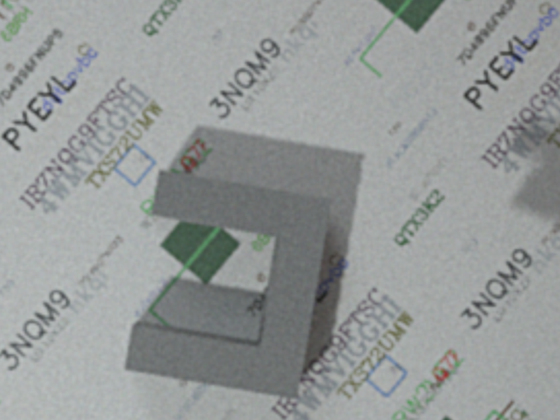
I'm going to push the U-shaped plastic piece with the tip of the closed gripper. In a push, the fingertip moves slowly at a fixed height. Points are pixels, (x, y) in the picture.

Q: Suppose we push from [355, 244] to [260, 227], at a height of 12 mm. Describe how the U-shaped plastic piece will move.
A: It slides, and turns counterclockwise by about 20° (seen from above).
